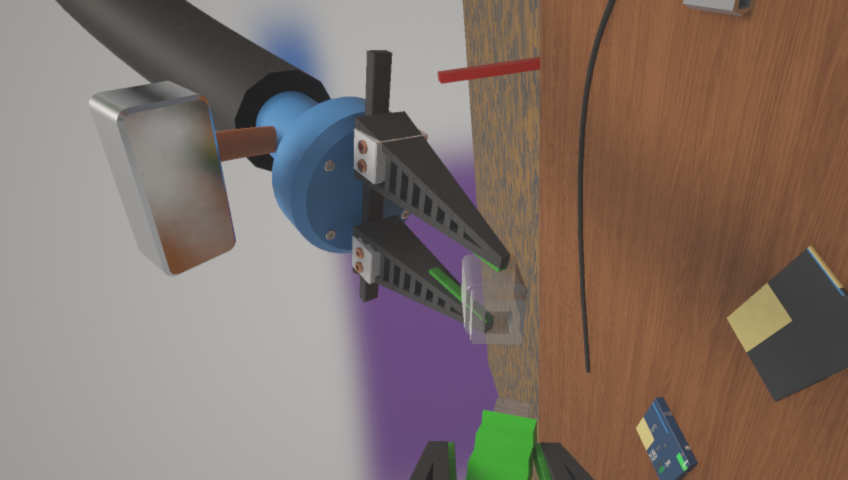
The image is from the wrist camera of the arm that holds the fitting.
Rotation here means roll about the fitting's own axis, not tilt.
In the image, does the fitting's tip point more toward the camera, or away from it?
away

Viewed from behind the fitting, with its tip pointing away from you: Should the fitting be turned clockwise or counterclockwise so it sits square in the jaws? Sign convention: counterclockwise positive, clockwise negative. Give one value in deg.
-6

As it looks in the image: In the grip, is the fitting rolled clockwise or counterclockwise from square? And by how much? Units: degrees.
6° counterclockwise

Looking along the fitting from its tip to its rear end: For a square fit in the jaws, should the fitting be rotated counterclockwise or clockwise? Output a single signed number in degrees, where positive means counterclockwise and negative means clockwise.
6

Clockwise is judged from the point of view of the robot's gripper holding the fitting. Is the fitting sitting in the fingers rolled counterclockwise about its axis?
yes
